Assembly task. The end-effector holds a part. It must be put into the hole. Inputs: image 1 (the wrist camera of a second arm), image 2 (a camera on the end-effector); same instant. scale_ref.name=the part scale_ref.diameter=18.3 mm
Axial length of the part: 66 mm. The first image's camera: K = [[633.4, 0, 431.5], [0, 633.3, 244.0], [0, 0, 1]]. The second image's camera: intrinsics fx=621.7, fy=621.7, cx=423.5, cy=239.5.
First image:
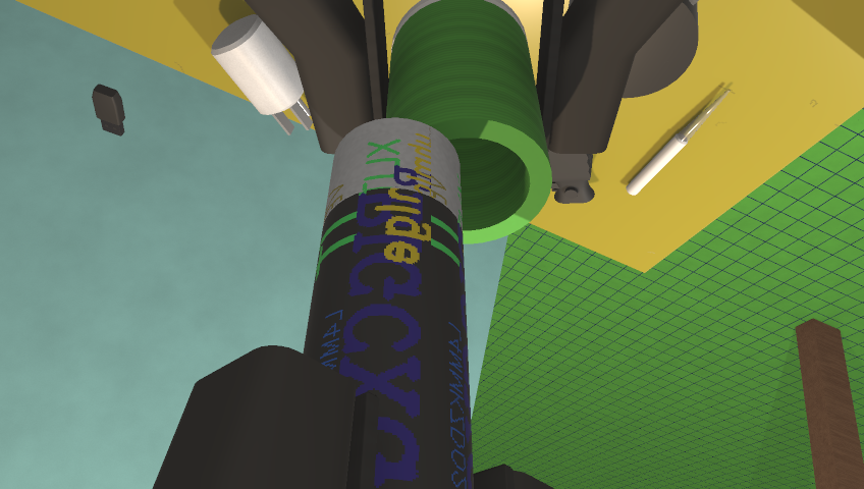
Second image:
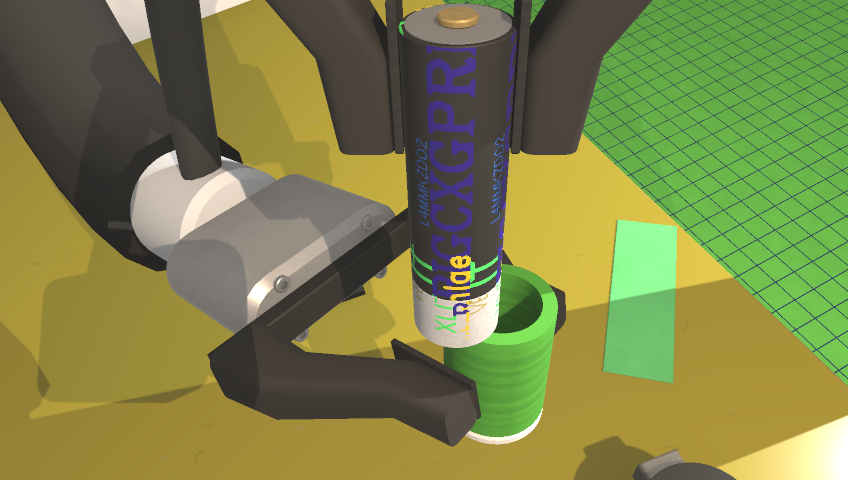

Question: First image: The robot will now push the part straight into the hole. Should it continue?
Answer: No. Move the part 10.2 mm right and 4.2 mm farther from the camera. Then guide it straight in.
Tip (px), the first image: (396, 167)
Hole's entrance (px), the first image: (466, 187)
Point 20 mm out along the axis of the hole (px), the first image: (471, 294)
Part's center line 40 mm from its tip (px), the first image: (382, 424)
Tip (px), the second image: (456, 317)
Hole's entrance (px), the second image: (500, 301)
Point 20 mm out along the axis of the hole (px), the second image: (504, 232)
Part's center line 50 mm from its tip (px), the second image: (457, 110)
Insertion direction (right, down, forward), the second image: [0.03, 0.77, 0.63]
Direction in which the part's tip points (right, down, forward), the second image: [0.03, 0.77, 0.63]
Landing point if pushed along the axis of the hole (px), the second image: (456, 317)
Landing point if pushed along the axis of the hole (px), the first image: (396, 166)
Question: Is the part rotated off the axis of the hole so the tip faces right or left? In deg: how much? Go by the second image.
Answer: 0°
